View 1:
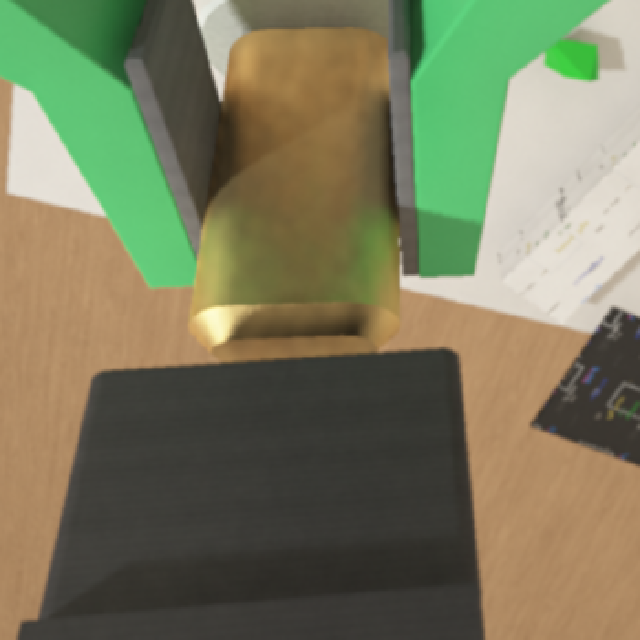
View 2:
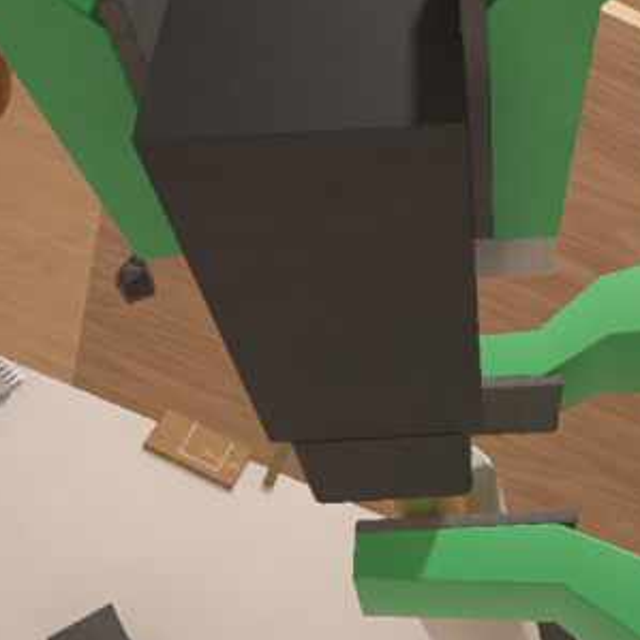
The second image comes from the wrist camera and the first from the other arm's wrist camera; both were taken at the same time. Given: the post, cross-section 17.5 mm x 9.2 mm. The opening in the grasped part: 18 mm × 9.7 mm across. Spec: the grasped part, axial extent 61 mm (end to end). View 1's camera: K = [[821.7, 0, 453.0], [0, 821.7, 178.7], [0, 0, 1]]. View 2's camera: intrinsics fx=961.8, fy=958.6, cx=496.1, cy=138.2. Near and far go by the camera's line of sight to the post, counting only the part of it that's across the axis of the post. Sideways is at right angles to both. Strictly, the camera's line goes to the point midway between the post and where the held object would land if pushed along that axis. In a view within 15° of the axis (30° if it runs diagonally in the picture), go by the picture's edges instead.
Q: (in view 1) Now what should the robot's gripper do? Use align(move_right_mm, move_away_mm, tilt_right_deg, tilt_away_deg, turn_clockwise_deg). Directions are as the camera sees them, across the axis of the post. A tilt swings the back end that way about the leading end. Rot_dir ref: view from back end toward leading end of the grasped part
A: align(-0.2, -0.1, -1, 6, 0)
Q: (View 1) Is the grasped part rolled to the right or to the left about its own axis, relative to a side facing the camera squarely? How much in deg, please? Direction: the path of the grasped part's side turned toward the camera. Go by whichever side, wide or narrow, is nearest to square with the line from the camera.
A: Left, 9°
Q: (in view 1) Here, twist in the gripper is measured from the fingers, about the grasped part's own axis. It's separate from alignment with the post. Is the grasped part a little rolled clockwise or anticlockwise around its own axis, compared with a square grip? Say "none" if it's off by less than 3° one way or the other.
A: none
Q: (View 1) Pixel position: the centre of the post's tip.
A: (294, 350)
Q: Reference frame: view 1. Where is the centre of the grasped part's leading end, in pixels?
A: (293, 411)
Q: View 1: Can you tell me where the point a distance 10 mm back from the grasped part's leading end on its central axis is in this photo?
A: (286, 544)
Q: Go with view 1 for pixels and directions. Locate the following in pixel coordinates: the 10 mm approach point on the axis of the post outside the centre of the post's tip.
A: (286, 476)
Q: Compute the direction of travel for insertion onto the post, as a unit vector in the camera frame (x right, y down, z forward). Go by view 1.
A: [-0.05, -0.82, 0.57]
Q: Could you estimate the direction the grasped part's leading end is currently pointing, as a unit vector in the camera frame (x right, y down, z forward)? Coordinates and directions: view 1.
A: [-0.08, -0.76, 0.64]
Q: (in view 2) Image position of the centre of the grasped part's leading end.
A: (395, 392)
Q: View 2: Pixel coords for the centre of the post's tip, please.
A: (403, 410)
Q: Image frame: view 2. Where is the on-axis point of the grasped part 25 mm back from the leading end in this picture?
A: (371, 277)
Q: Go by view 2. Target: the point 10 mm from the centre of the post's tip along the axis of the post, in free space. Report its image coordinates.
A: (387, 369)
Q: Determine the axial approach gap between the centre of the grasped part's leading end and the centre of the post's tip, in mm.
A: 5 mm
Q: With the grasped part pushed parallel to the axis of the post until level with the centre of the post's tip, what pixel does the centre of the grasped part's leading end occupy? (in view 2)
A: (402, 411)
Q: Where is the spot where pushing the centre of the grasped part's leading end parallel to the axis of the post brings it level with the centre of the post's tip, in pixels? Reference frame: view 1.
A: (297, 351)
